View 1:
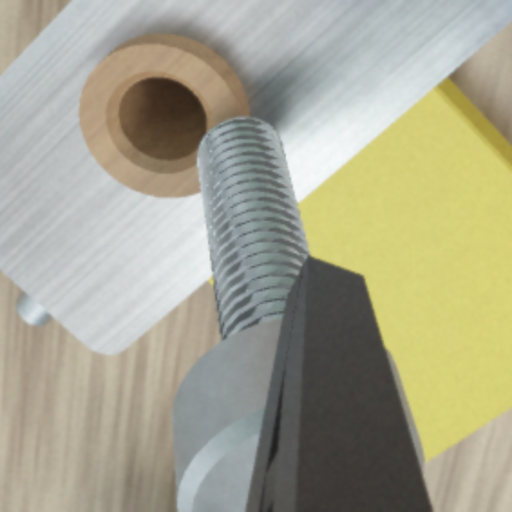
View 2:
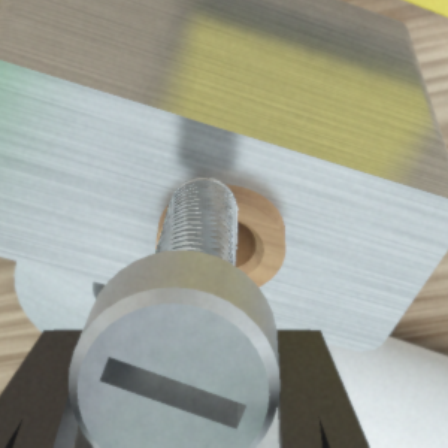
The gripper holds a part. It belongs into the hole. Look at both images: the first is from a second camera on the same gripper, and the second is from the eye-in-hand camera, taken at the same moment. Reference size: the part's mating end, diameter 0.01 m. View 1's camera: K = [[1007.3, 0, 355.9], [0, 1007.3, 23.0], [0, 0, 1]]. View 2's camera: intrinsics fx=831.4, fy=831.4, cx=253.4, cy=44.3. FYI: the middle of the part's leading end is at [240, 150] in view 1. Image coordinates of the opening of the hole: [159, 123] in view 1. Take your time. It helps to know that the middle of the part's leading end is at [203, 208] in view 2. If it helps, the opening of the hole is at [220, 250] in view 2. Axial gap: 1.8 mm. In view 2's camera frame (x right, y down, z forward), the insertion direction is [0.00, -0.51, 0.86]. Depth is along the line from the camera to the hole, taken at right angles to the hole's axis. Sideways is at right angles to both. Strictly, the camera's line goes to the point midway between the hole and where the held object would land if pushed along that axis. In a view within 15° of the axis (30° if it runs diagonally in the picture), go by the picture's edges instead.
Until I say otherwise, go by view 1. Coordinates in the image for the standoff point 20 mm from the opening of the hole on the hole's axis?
[95, 208]
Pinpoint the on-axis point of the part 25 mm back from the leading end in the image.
[269, 303]
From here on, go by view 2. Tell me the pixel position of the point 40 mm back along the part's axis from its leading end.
[179, 357]
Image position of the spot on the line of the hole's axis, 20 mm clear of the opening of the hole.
[215, 361]
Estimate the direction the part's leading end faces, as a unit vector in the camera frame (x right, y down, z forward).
[0.00, -0.16, 0.99]
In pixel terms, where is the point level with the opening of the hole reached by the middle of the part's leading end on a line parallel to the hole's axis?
[204, 200]
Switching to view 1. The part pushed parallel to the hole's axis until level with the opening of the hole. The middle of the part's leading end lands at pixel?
[243, 144]
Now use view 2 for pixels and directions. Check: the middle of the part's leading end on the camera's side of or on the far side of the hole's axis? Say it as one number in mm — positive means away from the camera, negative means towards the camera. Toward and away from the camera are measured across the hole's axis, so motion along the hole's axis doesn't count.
-9.8
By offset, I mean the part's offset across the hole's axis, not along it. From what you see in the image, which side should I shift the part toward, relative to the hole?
The right
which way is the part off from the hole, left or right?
left
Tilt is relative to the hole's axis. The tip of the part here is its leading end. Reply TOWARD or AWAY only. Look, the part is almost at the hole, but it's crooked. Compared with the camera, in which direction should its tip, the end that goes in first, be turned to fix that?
TOWARD
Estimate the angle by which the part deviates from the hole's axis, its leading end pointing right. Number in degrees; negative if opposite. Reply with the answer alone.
1
